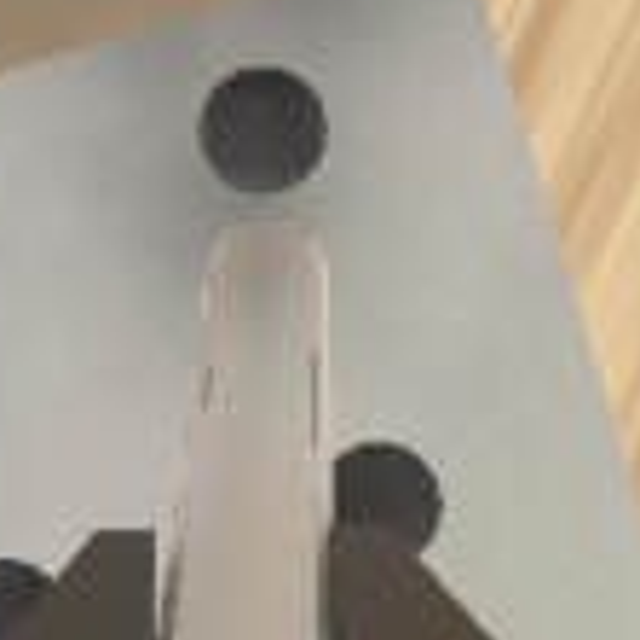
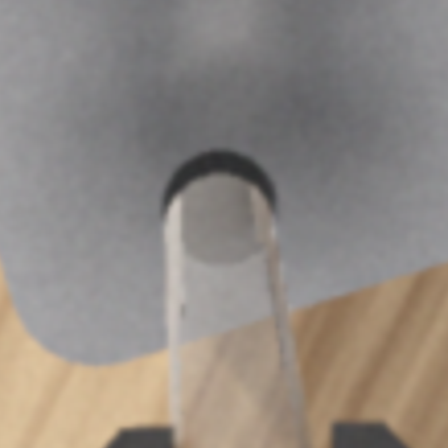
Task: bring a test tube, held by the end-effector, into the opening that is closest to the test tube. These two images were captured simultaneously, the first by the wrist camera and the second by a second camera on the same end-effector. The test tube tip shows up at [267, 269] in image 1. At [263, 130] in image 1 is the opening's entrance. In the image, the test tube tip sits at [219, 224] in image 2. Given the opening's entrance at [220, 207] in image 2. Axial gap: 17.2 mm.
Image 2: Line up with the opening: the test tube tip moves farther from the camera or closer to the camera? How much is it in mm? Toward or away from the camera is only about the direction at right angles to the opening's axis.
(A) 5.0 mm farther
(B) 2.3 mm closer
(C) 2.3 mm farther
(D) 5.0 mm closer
A

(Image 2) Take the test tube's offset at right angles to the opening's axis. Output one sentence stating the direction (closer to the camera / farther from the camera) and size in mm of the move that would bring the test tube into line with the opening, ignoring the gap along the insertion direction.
Move it 5.0 mm farther from the camera.
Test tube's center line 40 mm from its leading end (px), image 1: [251, 540]
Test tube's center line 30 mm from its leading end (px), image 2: [236, 398]

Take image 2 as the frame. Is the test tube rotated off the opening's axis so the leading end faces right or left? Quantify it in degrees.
Left, 3 deg

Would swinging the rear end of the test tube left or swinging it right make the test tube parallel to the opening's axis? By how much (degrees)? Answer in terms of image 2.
Left, 3 deg

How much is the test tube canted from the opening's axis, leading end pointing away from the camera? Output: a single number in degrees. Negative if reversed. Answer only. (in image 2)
0
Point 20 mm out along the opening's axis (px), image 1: [269, 213]
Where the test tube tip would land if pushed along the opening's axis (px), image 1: [263, 192]
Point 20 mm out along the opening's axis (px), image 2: [218, 300]
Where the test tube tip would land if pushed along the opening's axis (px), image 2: [220, 152]

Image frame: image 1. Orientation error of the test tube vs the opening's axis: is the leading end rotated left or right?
Right

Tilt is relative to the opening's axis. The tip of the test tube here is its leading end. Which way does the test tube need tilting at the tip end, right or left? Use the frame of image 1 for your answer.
Left
